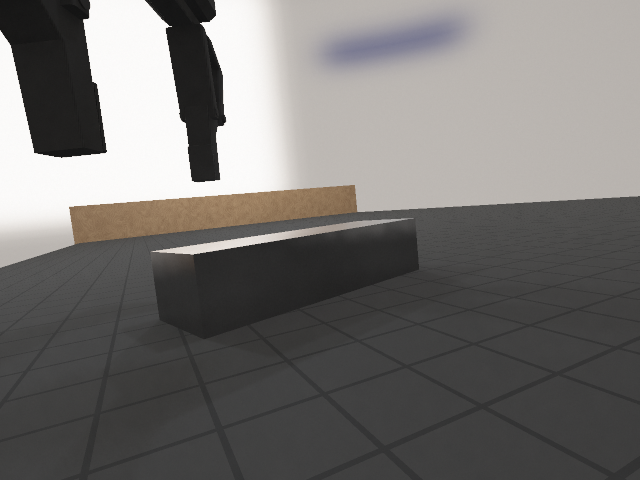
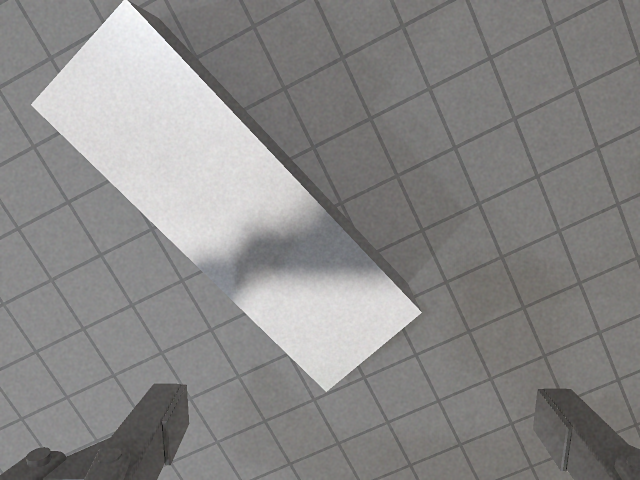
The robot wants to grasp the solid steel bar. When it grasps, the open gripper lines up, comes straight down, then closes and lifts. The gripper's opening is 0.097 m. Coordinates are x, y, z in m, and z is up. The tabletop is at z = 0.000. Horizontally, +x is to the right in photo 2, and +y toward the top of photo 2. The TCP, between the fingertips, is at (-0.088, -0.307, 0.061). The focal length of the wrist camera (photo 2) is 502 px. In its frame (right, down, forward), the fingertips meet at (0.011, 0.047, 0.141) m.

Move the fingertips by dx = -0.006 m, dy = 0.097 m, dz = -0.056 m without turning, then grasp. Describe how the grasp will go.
A finger hits the solid steel bar on the way in.

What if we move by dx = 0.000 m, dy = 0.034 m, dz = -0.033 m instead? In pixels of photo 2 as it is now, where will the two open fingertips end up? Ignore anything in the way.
(209, 257) and (504, 260)

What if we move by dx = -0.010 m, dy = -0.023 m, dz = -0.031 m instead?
(188, 413) and (463, 416)
